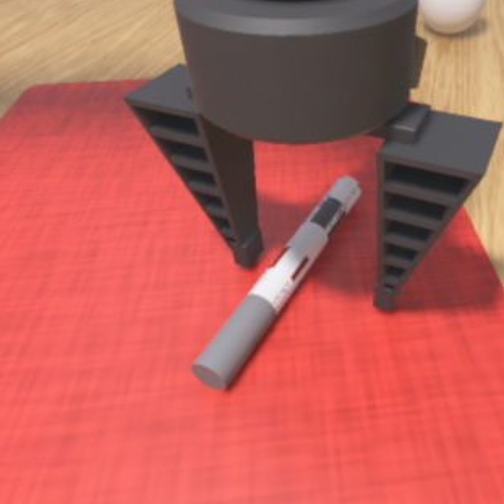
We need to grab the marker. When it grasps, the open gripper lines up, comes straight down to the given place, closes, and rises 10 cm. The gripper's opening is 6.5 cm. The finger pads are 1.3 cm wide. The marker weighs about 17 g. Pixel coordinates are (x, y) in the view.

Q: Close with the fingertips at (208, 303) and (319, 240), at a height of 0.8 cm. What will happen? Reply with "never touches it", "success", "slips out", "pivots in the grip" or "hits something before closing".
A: hits something before closing
